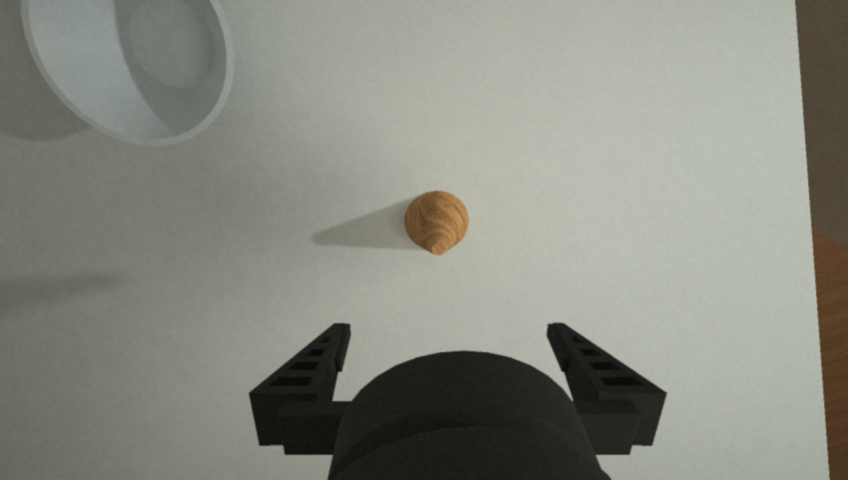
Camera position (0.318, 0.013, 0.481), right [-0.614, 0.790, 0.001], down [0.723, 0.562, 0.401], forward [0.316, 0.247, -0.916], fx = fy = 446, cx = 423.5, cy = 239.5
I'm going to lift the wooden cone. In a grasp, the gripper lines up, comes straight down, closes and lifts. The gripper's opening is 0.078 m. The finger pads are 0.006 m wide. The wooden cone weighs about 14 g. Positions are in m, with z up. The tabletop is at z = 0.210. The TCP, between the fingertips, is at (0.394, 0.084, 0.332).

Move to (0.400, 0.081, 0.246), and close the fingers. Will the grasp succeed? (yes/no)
yes

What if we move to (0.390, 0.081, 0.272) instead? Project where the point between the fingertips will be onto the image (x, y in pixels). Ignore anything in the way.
(443, 253)

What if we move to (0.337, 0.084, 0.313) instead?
(537, 205)
